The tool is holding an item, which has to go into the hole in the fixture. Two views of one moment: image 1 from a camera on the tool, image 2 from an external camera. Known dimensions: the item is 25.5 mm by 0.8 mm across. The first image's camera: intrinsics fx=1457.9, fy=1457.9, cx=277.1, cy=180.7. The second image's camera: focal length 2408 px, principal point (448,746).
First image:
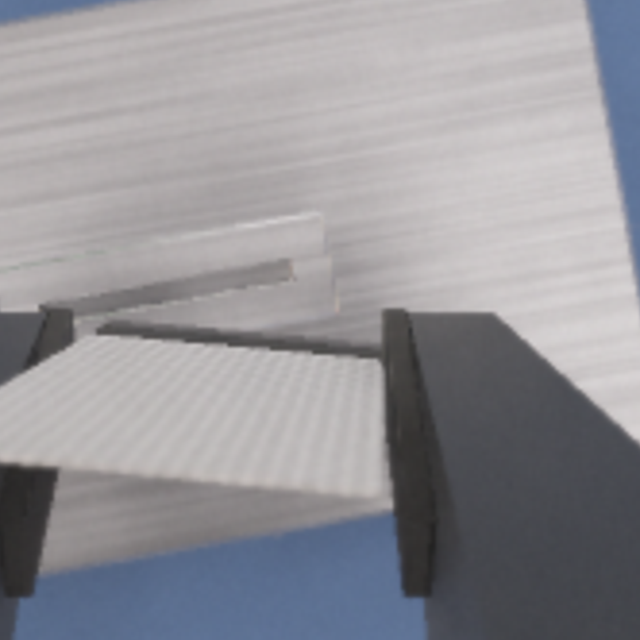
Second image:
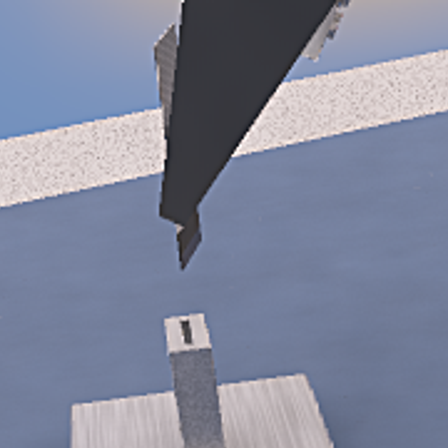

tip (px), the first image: (247,335)
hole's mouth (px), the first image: (165,292)
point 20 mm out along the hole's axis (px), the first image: (148,306)
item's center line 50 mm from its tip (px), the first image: (164,439)
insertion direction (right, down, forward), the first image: [0.00, 0.01, 1.00]
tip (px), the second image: (191,254)
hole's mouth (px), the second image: (186,331)
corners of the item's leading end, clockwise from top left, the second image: (198,240), (201,240), (184,269), (181,269)
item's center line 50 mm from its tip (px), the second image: (168,68)
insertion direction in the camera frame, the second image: [0.09, 0.90, 0.42]
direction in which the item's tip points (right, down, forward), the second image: [0.07, 0.87, 0.49]
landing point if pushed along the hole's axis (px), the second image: (201,322)
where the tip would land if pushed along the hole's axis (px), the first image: (251,318)

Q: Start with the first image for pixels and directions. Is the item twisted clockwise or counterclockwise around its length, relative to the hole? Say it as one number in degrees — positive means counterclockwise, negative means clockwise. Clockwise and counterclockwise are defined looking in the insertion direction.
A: -15

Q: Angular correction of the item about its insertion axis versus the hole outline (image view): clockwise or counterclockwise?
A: counterclockwise

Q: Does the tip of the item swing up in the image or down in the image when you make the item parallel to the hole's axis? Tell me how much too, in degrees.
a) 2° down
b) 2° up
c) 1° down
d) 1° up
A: a

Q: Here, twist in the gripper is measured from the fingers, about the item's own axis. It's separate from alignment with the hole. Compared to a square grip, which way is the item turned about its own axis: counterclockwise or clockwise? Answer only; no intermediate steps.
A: clockwise

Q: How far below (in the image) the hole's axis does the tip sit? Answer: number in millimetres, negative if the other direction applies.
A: 2.8

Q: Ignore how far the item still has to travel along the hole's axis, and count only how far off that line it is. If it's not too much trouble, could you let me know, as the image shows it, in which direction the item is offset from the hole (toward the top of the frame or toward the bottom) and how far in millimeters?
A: Toward the bottom of the frame, 2.8 mm

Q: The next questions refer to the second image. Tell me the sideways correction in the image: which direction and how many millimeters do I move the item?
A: Left, 4.2 mm

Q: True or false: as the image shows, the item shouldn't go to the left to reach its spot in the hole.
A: False
